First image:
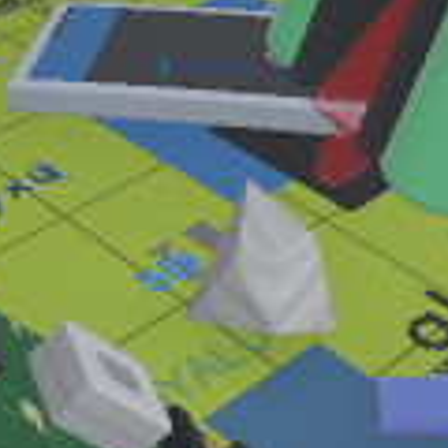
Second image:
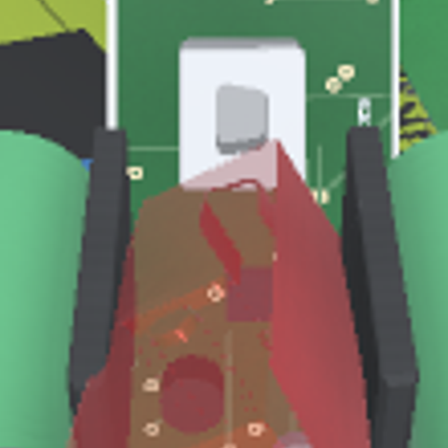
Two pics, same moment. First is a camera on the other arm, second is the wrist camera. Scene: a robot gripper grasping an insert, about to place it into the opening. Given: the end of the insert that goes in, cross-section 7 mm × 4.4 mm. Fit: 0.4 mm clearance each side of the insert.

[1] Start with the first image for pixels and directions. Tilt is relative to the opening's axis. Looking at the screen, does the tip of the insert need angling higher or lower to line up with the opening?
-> Higher
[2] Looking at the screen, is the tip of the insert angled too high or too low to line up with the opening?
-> Too low
